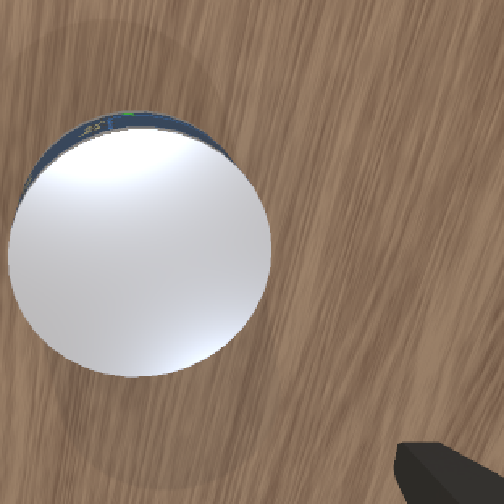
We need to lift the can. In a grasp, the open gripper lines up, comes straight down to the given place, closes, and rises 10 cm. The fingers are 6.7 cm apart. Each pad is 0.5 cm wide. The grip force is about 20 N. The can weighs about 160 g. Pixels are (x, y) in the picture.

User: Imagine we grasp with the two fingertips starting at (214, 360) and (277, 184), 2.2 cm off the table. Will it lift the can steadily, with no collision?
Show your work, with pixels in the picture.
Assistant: Way in: clear.
The fingers overlap it by 1.3 cm from their tips.
They only catch its edge, so the first finger pushes it aside.
Answer: No.
